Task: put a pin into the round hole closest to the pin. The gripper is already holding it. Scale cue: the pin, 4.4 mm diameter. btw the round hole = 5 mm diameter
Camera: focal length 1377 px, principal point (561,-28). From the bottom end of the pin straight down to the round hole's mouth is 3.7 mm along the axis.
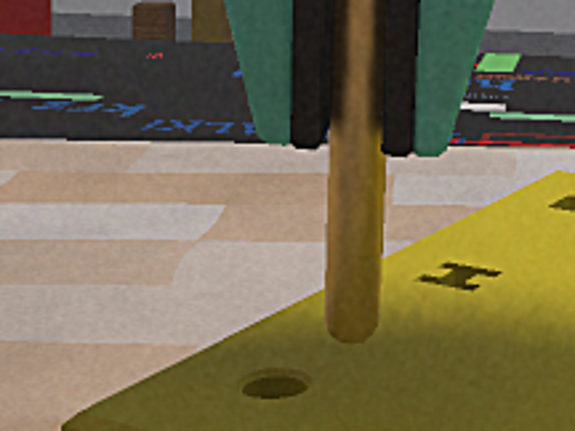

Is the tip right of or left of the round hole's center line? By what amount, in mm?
right, 5.9 mm

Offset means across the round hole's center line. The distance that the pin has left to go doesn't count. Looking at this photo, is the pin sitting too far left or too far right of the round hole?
It's sitting too far right.

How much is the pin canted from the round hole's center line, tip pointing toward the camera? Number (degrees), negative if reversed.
-12.9

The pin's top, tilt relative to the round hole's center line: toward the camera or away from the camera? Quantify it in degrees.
toward, 12.9 deg
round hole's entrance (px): (274,383)
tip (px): (351,339)
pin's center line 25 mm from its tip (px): (361,46)
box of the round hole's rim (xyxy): [242, 370, 307, 396]
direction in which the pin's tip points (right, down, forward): [-0.08, 0.94, 0.32]
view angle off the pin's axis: 56.1 deg
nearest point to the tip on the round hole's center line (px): (275,338)
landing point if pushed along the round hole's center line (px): (350,383)
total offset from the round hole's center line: 6.0 mm
